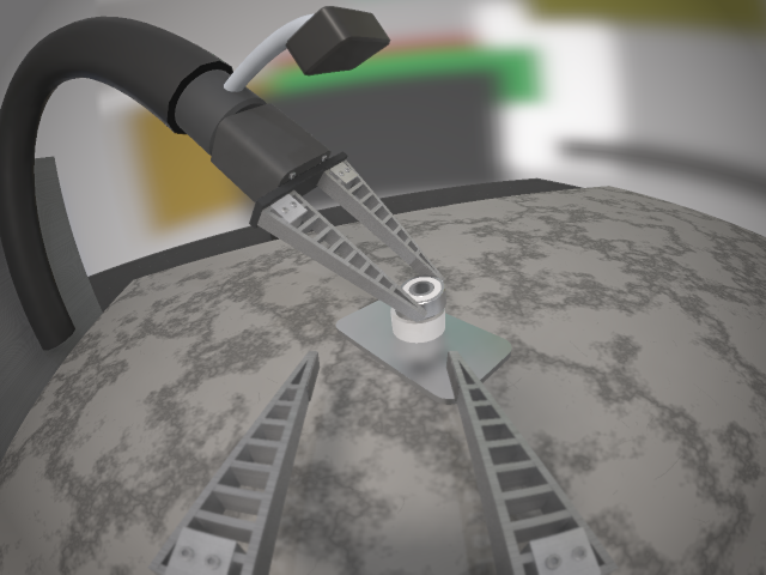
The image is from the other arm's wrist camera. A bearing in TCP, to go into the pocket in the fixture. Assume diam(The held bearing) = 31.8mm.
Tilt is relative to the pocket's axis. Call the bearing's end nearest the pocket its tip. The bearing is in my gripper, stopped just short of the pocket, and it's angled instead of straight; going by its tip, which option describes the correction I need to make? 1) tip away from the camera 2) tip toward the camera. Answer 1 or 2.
2
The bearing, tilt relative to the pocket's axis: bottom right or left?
right
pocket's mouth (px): (417, 308)
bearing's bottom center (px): (424, 302)
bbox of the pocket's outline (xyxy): [395, 298, 439, 321]
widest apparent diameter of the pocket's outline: 45 px
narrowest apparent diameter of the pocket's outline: 23 px
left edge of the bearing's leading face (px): (401, 305)
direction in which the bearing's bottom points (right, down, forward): [0.20, 0.80, 0.57]
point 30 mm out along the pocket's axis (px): (414, 270)
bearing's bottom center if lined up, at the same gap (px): (416, 301)
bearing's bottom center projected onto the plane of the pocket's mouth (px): (424, 310)
